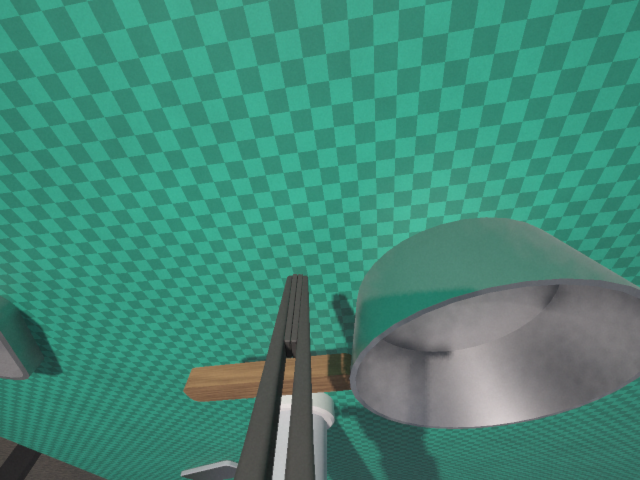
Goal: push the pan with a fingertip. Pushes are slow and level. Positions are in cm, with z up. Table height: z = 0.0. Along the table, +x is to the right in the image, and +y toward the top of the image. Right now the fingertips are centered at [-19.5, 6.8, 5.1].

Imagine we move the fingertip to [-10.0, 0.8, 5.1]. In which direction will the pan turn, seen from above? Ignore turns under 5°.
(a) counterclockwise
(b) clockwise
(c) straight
c

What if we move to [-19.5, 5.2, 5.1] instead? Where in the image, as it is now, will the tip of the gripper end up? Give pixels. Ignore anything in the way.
[300, 305]
